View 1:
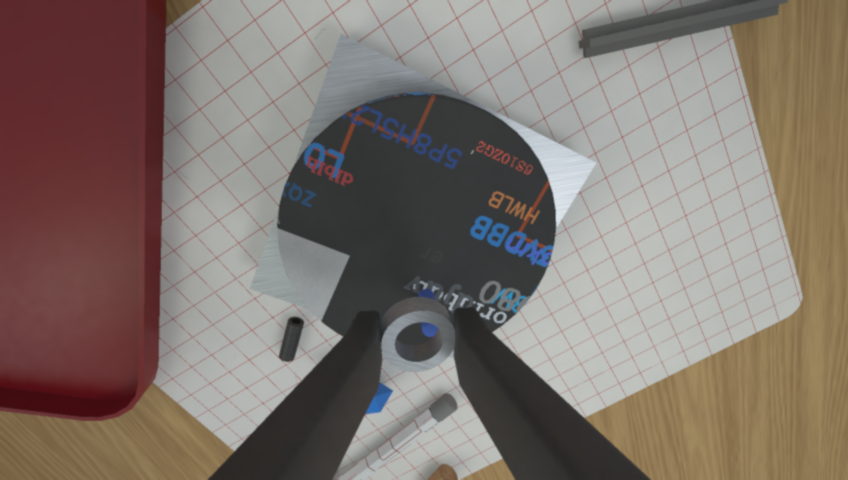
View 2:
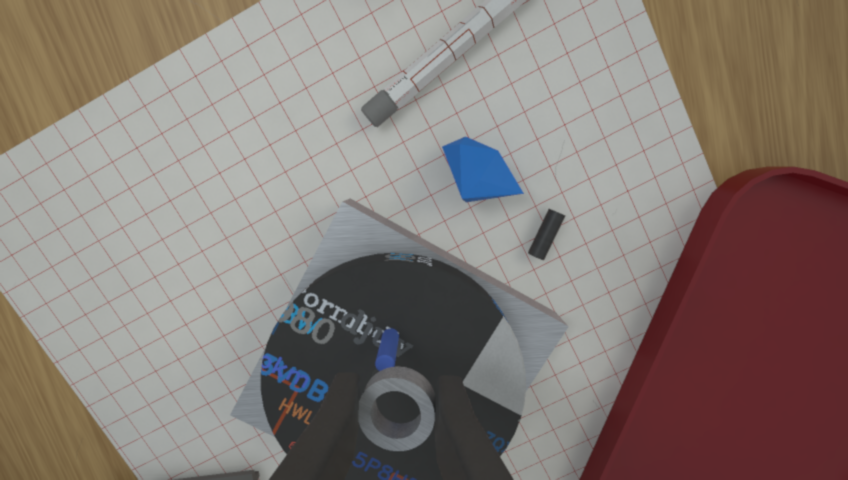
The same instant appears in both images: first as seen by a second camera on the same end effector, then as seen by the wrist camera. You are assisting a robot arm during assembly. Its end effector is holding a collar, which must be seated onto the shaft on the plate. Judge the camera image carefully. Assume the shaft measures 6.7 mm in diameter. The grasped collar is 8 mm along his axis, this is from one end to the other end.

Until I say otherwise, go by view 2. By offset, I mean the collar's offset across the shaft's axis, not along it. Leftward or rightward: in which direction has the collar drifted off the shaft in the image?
Rightward

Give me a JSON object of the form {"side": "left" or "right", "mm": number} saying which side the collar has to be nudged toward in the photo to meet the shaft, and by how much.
{"side": "left", "mm": 6.7}

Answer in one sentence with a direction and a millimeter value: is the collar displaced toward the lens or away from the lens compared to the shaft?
It is displaced 7.2 mm away from the lens.

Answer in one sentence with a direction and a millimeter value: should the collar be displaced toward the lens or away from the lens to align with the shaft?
It should be displaced 7.2 mm toward the lens.

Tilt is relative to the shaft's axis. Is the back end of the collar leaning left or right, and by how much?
Left, 5°

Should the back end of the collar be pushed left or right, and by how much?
Right, 5°
